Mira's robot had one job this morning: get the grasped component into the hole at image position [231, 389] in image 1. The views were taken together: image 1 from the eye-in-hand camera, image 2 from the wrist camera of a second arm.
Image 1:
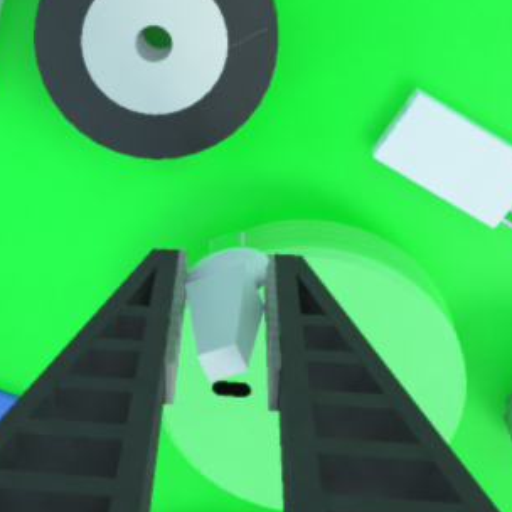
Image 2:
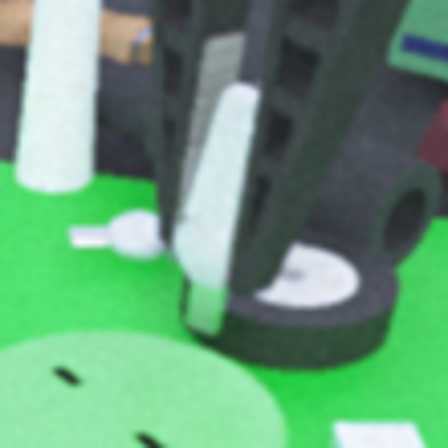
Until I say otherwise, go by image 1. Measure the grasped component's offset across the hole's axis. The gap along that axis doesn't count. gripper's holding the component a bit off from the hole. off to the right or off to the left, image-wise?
to the left
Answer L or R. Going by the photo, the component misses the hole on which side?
L
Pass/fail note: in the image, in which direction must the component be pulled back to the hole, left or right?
Right
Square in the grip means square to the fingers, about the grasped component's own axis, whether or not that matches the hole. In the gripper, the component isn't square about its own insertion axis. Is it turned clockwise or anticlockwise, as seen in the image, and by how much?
anticlockwise, 24°
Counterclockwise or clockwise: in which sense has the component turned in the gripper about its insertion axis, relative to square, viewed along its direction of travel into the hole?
Counterclockwise
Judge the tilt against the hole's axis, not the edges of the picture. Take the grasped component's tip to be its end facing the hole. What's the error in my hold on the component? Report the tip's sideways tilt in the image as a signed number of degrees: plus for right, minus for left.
-2°
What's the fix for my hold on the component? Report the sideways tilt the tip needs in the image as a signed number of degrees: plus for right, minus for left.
2°
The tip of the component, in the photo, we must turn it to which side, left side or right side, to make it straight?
right
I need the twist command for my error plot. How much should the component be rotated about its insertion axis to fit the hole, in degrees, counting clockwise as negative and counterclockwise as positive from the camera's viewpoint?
-24°
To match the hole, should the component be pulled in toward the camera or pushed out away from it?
Pushed out
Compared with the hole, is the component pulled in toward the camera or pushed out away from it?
Pulled in
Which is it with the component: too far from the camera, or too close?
Too close to the camera, 30.6 mm.
